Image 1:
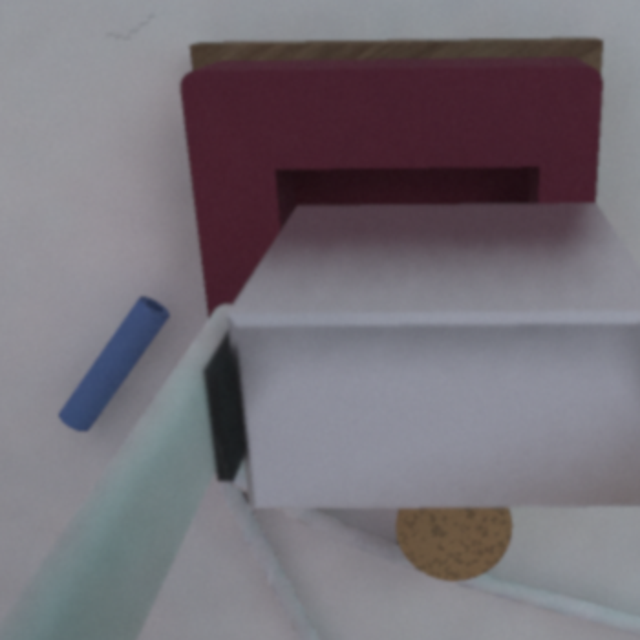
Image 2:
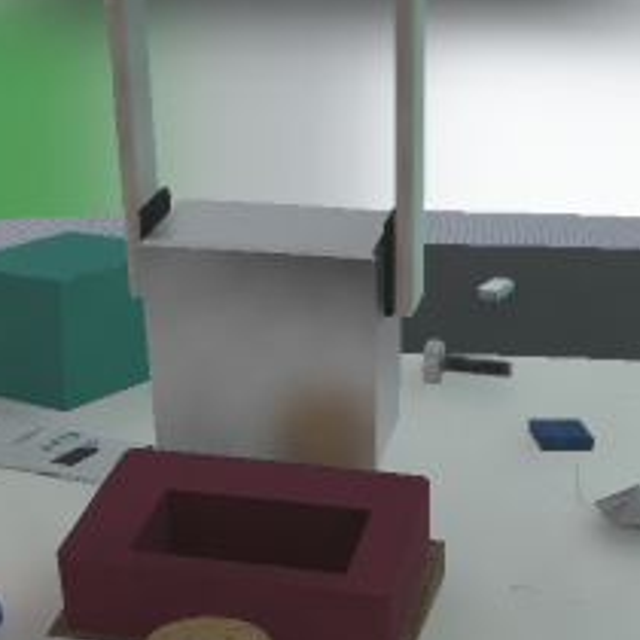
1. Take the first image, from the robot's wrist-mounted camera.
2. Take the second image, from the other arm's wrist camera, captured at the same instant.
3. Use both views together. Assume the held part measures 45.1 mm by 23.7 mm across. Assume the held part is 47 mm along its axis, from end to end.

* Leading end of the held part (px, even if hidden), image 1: [447, 276]
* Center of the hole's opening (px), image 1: [408, 237]
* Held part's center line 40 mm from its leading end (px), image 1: [448, 391]
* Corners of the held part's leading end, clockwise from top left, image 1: [305, 210], [588, 207], [580, 339], [314, 341]
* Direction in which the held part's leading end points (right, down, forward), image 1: [0.01, -0.38, 0.92]
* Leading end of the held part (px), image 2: [279, 435]
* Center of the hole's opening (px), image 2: [251, 529]
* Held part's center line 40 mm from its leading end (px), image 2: [272, 255]
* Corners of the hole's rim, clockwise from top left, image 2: [166, 488], [371, 510], [345, 574], [128, 550]
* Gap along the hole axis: 24 mm
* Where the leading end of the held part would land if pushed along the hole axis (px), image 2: [283, 531]
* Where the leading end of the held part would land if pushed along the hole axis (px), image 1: [446, 234]
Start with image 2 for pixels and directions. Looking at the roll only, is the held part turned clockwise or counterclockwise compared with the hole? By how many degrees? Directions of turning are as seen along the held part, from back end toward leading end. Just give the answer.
0 degrees
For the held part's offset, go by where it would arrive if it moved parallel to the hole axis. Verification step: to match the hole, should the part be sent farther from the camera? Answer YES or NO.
YES
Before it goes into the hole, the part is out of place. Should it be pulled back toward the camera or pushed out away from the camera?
Pushed out
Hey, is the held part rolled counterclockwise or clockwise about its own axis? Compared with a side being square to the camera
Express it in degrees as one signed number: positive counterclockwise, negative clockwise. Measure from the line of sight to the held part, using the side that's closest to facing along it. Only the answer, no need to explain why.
-16
